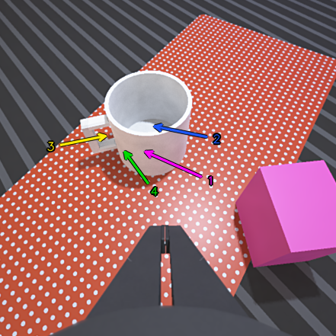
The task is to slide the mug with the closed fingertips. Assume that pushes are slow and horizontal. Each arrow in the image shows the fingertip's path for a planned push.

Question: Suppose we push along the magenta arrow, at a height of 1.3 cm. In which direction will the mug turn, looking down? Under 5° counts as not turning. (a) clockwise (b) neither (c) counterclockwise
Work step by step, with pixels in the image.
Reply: The push goes from (200, 176) to (145, 151).
In the image, it goes mostly left.
The center of mass is at (146, 130). Projected to the push's height, it's at (147, 140).
The push's line passes below the center of mass.
Pushing left, below the center of mass, turns it clockwise.
Answer: a
